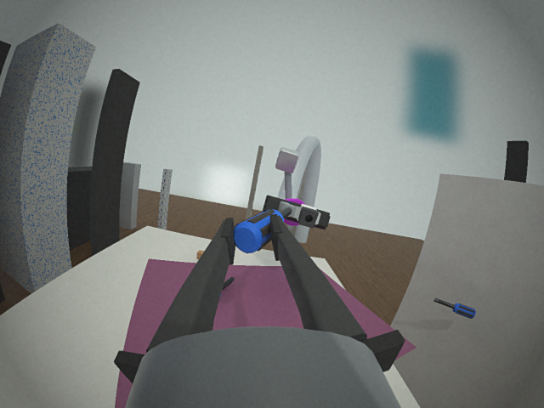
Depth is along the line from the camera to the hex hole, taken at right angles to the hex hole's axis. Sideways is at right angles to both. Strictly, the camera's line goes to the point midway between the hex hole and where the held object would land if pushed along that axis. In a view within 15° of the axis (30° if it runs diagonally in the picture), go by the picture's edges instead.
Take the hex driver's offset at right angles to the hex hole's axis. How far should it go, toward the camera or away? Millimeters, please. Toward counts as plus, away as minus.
-23.8 mm
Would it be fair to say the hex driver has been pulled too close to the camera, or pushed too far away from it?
pulled
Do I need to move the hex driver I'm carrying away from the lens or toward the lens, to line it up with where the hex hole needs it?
I need to move it away from the lens.
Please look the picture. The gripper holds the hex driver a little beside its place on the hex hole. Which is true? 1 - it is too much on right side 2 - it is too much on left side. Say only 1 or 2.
2
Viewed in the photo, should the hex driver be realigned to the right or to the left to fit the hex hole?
Right
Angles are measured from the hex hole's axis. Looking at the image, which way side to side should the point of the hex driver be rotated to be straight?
Left
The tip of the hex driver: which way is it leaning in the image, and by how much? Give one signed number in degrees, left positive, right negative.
-15°
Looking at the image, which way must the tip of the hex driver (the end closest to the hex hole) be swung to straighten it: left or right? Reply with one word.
left
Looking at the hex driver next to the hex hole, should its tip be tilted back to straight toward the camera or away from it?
Its tip should be tilted back toward the camera.
